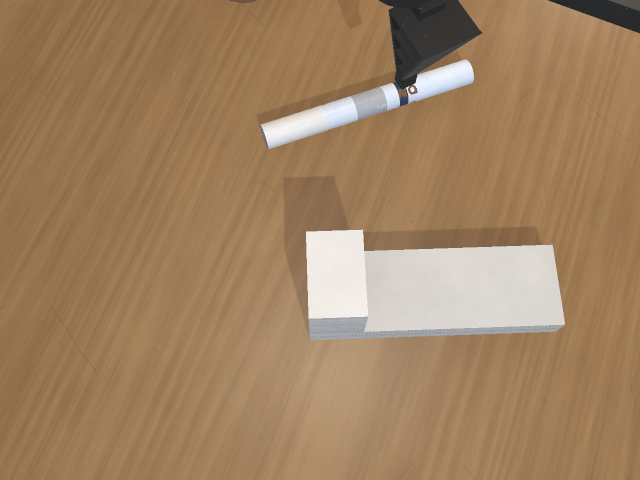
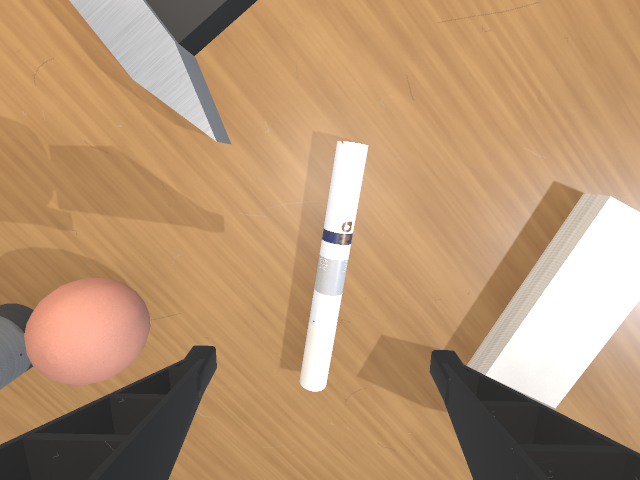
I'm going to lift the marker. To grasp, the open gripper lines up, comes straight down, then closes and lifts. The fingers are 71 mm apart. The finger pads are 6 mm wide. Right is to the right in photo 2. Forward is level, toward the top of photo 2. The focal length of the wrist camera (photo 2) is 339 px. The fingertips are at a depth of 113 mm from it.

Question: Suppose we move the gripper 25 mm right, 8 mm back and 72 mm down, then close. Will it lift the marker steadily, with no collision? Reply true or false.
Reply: false

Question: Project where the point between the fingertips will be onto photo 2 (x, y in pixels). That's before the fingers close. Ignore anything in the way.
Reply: [370, 297]
